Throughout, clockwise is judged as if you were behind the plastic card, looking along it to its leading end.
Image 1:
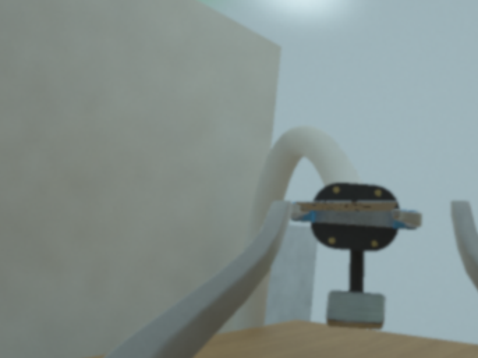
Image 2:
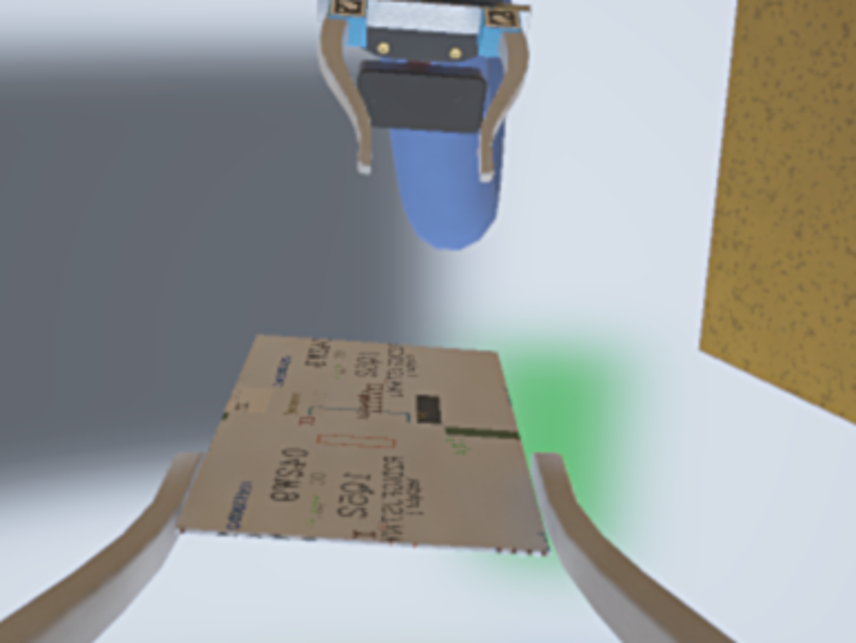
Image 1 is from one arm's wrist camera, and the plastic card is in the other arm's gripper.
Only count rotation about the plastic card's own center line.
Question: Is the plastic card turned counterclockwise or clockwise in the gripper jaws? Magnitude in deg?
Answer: clockwise, 4°
